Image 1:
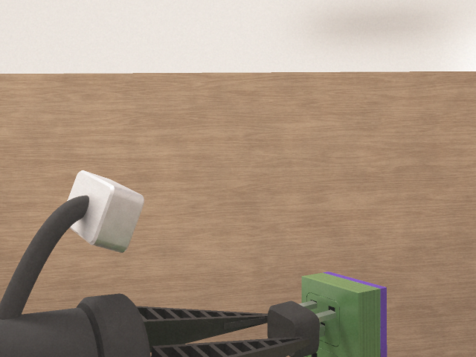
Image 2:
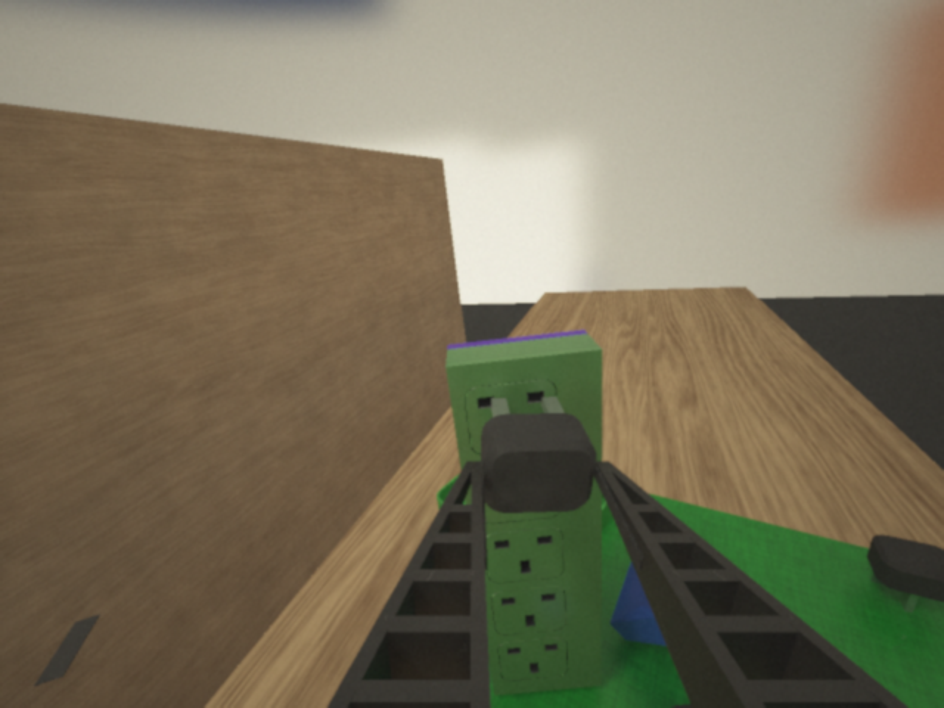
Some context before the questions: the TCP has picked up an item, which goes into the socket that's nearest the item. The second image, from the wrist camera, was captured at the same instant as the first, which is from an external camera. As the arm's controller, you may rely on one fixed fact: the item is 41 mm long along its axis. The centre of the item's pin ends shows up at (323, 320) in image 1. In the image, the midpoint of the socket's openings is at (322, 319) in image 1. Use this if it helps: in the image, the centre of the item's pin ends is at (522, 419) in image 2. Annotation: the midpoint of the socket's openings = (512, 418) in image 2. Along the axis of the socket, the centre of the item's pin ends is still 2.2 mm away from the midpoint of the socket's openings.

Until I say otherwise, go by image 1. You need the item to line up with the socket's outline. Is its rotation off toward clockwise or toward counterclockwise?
It's off toward clockwise.
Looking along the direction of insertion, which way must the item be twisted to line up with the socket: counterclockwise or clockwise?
counterclockwise
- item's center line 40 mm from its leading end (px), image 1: (281, 332)
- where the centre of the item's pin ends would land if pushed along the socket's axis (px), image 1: (326, 320)
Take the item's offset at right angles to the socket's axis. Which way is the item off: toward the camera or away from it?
Toward the camera, 4 mm.
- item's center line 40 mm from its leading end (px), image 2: (540, 481)
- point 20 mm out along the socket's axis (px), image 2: (518, 443)
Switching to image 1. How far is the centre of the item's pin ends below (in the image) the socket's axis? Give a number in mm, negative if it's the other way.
1
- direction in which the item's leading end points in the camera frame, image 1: [0.84, -0.10, 0.53]
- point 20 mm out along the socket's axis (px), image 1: (301, 323)
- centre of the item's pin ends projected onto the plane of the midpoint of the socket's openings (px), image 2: (521, 417)
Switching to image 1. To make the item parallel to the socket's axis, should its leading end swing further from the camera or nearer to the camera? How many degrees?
0°
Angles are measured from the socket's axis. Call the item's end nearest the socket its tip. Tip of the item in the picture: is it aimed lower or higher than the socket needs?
higher
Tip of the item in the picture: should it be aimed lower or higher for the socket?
lower
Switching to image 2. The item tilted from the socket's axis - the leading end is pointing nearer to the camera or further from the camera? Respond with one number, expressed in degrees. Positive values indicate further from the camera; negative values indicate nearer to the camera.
-3
